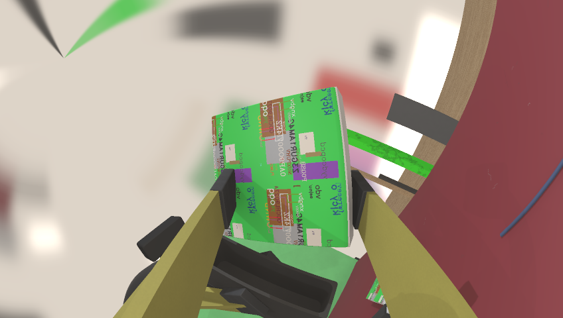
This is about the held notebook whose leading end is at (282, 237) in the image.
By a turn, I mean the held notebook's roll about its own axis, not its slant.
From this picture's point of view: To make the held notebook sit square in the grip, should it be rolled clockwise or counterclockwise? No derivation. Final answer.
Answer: Counterclockwise
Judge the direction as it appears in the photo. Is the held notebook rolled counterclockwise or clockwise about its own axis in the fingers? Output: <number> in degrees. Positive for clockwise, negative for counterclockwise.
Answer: 26
